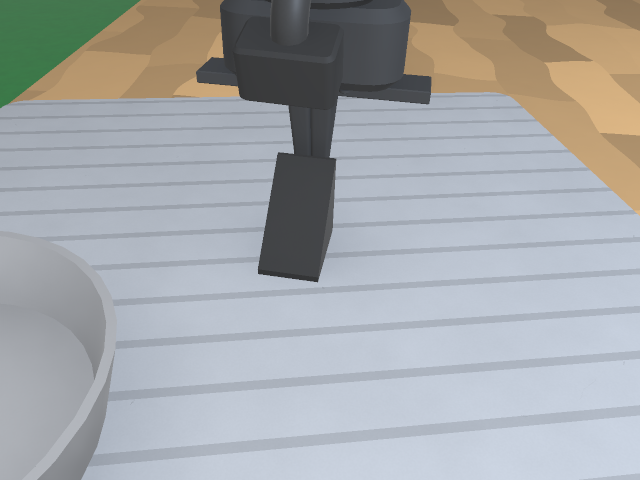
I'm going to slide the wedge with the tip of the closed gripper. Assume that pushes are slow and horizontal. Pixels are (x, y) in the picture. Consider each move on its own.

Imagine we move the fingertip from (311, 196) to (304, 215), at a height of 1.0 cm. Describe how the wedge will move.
It slides along with almost no turn.

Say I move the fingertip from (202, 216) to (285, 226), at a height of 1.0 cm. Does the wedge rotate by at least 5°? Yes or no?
No

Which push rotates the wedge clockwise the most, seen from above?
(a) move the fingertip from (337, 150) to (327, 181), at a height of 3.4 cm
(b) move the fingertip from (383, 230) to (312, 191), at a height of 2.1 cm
(a)

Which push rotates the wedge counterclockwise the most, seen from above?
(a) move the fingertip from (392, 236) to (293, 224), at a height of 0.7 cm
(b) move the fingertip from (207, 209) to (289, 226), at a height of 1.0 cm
(a)

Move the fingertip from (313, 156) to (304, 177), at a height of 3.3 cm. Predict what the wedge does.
It slides along with almost no turn.

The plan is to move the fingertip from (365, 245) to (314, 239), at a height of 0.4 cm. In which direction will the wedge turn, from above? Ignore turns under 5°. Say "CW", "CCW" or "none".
none

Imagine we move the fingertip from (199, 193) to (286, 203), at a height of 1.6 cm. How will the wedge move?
It slides, and turns clockwise by about 20° (seen from above).

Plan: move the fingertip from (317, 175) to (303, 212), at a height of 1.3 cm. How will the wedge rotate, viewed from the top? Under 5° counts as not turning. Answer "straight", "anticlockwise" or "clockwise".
straight
